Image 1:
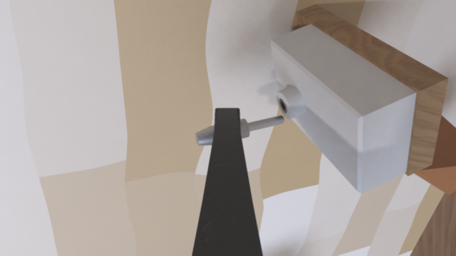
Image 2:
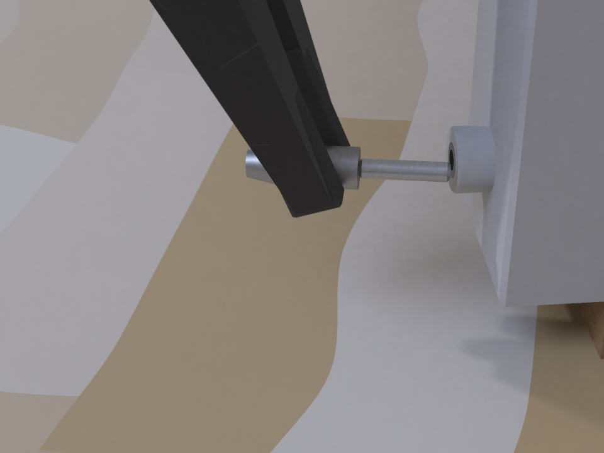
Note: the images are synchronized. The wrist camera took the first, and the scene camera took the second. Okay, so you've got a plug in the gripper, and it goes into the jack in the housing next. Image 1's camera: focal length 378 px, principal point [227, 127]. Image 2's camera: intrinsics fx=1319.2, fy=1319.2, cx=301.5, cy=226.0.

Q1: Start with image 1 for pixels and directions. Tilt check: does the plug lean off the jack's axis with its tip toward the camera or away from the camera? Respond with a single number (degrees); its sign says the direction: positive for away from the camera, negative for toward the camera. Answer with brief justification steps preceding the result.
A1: If it were straight, the plug would be seen about 73° from end-on
It's seen about 67° from end-on
Its tail end leans 73 - 67 = 6° toward the camera, so its tip points away from the camera
=> 6
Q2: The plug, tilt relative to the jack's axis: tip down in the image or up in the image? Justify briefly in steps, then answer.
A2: Tip at [283, 119]
30 mm back along its center line: [220, 133]
If it were straight, that would be at [222, 145]
The difference has a component of 11.5 px up in the image
At about 2.29 px/mm, that's 11.5 / 2.29 = 5.0 mm
Its tail end leans asin(5.0 / 30) = 10° that way, so its tip points down in the image
=> down
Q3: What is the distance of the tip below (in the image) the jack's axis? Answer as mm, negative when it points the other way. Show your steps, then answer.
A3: Tip at [283, 119], jack at [283, 105]
Gap along the axis ≈ 1.5 mm
Pushed straight in, it lands at [286, 117]
Its miss has a component of 12.2 px down in the image
Scale that way ≈ 2.23 px/mm
Offset = 12.2 / 2.23 = 5.5 mm
=> 5.5
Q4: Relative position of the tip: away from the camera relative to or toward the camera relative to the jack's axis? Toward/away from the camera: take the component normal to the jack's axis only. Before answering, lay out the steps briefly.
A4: Image 1: tip at [283, 119], jack at [283, 105]
Image 2: tip at [450, 172], jack at [451, 159]
Let g be the gap along the axis, d the offset away from image 1's camera, and s the offset downward in image 1
s ≈ 5.5 mm
In image 1 it looks 2.4 mm out along the axis: 0.95 g + 0.3 d - 0.01 s = 2.4
In image 2 it looks 2.4 mm across the axis (down is positive): 0.99 d - 0.17 s = 2.4
Solving: g = 1.5 mm, d = 3.4 mm
=> away
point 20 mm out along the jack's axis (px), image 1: [242, 123]
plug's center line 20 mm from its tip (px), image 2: [349, 167]
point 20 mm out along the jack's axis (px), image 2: [352, 164]
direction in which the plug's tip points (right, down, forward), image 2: [0.99, 0.05, -0.11]
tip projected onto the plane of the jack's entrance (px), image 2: [457, 171]
